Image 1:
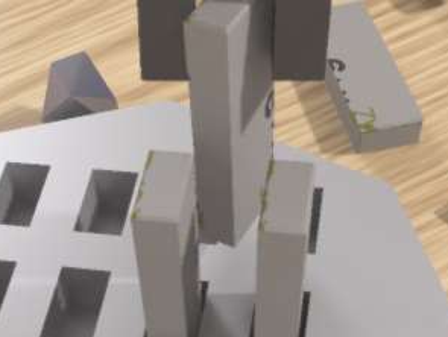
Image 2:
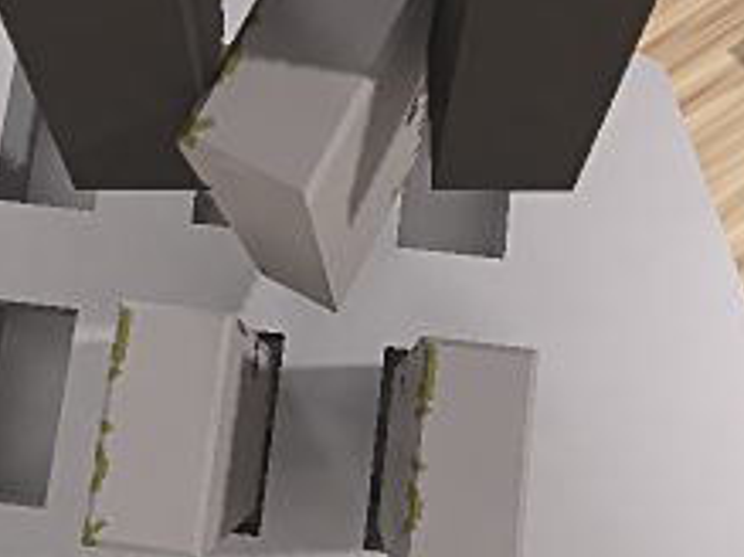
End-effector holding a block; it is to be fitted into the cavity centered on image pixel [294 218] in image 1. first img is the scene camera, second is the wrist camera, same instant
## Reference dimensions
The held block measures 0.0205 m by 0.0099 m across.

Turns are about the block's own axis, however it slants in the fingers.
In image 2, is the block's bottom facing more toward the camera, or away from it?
Away
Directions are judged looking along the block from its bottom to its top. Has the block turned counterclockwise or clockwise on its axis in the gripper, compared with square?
Counterclockwise
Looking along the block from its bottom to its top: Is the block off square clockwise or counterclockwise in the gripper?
Counterclockwise
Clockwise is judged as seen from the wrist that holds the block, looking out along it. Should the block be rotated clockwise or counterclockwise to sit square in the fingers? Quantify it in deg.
Counterclockwise, 27 degrees
